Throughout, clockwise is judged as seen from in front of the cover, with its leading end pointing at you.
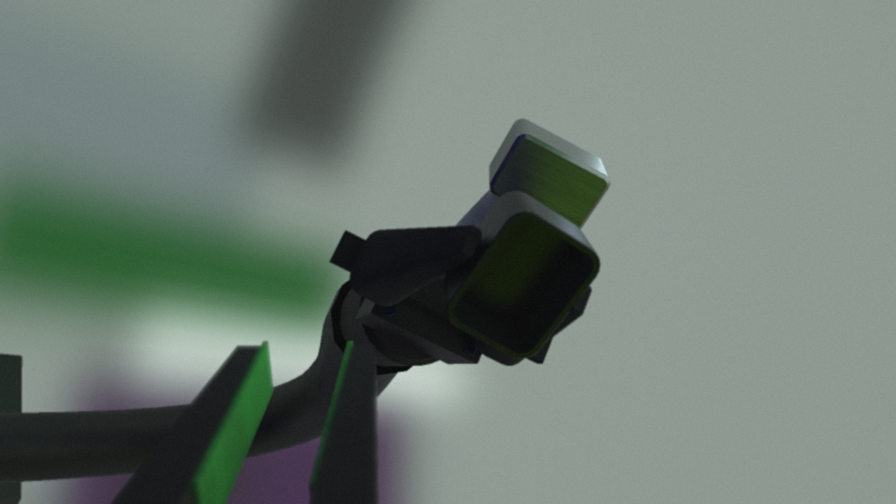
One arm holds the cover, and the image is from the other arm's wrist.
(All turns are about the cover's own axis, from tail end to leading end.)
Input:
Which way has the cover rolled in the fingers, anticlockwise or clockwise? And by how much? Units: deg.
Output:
clockwise, 4.5 deg

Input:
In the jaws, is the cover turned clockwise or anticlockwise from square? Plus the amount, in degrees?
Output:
clockwise, 4.5 deg
